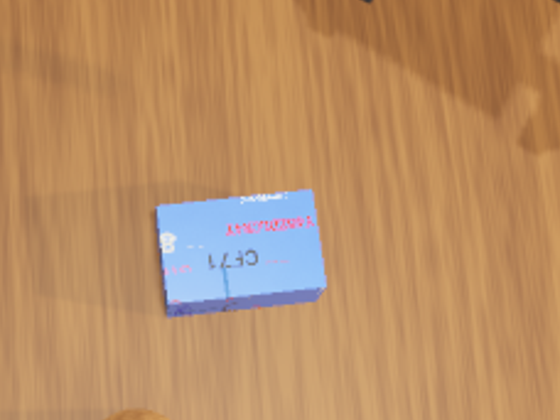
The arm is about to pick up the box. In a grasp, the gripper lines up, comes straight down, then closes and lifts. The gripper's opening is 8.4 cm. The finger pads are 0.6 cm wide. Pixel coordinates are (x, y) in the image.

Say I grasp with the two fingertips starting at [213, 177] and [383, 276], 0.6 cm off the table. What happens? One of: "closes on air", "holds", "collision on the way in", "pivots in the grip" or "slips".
slips
